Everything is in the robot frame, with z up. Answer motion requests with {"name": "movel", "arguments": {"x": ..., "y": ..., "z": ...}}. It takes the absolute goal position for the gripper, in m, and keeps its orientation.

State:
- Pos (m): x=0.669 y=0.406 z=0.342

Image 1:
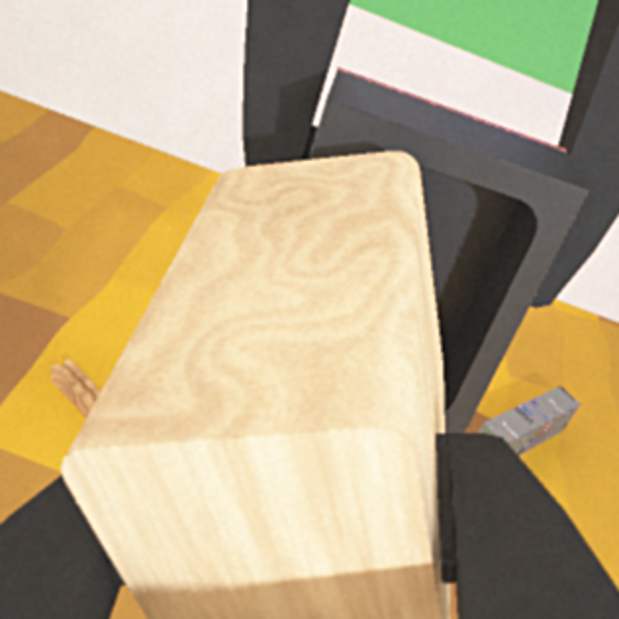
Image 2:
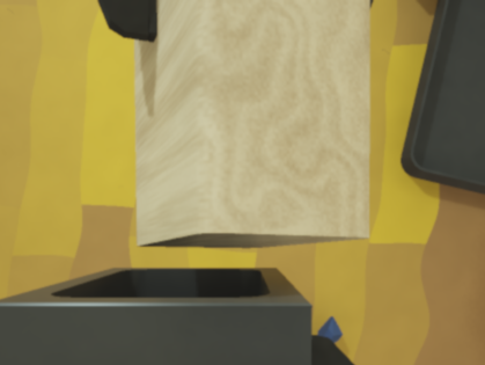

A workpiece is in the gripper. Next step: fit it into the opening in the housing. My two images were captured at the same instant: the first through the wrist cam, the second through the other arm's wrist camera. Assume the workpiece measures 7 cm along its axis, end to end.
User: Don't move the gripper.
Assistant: {"name": "movel", "arguments": {"x": 0.669, "y": 0.406, "z": 0.342}}
